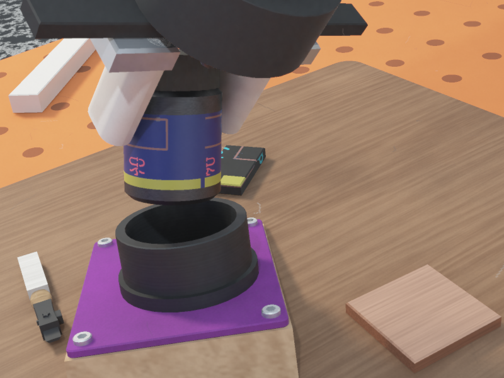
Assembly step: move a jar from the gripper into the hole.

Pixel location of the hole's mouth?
[180, 220]
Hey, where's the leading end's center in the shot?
[172, 194]
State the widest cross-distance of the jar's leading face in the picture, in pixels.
85
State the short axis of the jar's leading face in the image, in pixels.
20
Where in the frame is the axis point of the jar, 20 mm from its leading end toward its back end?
[172, 140]
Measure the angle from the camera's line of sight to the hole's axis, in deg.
69
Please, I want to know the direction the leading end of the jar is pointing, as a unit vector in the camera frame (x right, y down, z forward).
[-0.02, 0.97, 0.23]
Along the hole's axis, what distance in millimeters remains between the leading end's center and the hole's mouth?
12.5 mm
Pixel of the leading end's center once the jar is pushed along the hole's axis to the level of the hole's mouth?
[177, 225]
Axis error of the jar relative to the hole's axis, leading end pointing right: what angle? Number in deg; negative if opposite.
-9
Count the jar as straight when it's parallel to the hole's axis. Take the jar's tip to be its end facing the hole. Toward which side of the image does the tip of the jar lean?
Left
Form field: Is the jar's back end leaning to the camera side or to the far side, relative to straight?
The back end leans 5° to the far side.
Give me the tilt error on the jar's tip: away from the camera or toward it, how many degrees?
Toward the camera, 5°
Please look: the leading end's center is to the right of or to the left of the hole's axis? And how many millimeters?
1.5 mm left
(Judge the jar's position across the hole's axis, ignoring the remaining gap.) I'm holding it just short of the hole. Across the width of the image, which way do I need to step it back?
To the right.
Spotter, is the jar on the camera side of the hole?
Yes
